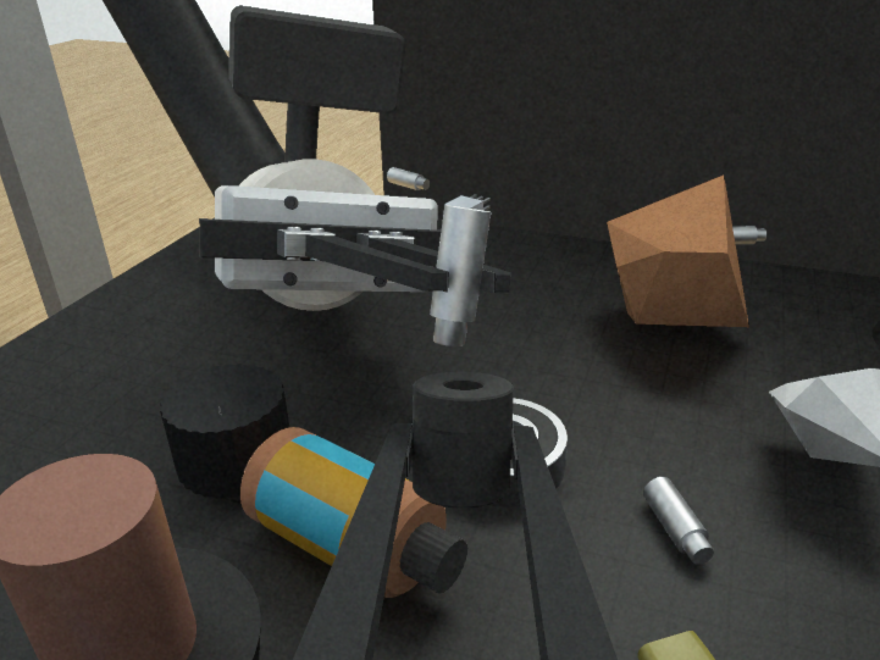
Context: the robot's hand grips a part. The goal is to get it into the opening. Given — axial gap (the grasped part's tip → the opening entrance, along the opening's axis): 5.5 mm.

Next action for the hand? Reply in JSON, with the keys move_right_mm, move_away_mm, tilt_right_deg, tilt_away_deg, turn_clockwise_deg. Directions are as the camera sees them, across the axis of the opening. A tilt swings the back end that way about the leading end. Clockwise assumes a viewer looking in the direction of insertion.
{"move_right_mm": 3.5, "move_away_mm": -15.2, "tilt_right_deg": -7, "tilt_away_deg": -1, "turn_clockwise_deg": 0}
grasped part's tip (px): (448, 343)
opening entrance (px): (463, 384)
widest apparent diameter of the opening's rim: 39 px
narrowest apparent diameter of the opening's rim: 11 px
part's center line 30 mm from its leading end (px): (467, 212)
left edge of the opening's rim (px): (443, 383)
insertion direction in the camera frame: [-0.02, 0.97, 0.24]
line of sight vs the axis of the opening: 74°
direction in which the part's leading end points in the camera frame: [-0.15, 0.97, 0.21]
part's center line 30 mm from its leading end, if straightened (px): (451, 210)
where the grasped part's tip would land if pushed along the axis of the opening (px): (448, 366)
